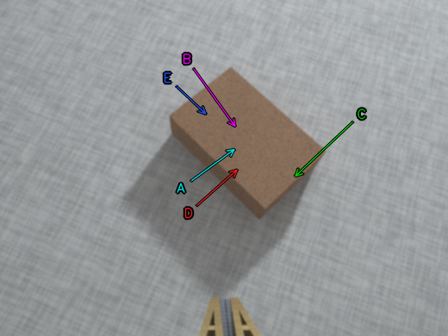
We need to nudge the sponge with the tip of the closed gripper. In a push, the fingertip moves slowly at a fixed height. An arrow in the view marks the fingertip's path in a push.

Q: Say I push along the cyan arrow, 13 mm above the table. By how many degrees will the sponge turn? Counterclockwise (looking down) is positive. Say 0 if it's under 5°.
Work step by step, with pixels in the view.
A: The push goes from (191, 180) to (234, 149).
In the view, it goes mostly right.
The center of mass is at (244, 141).
The push's line passes through the center of mass.
Pushing right, through the center of mass, slides it with almost no turn.
Answer: 0
